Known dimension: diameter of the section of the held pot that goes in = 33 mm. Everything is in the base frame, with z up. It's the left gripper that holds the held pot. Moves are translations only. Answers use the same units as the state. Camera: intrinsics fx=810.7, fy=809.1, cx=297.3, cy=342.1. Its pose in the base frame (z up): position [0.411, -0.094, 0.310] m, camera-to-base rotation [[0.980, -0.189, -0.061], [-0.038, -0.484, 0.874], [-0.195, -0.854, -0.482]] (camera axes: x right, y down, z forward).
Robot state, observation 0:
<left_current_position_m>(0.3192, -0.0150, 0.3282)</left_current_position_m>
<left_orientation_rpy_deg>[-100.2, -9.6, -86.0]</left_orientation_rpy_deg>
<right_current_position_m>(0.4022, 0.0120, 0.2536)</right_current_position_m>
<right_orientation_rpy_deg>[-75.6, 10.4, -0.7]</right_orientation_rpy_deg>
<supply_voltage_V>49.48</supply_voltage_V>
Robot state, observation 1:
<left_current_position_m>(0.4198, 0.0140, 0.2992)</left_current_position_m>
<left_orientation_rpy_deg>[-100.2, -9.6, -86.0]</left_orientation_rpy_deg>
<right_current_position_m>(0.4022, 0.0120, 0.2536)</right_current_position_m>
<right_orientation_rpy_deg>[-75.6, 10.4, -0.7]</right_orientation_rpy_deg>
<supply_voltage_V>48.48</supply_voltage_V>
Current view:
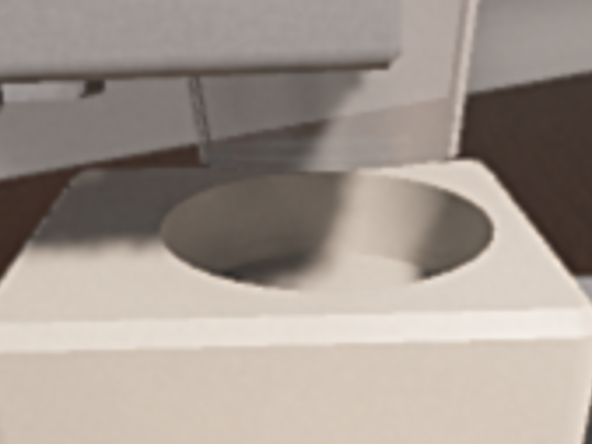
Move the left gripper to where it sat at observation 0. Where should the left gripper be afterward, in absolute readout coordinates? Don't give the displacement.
(0.3192, -0.0150, 0.3282)
